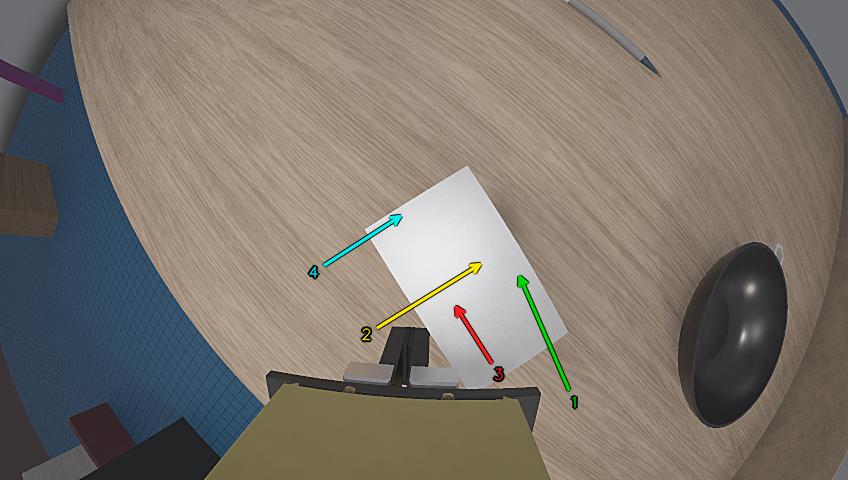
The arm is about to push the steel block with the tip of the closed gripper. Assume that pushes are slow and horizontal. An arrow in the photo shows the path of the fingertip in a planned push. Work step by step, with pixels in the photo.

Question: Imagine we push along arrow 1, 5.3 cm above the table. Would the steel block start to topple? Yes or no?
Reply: Center of mass: (462, 277)
Path: (568, 389) to (520, 277)
The push is 5.3 cm up, and the edge of the base is 4.6 cm past the center of mass.
Tipping takes table friction over about 0.9, and most tables have less.
Answer: No
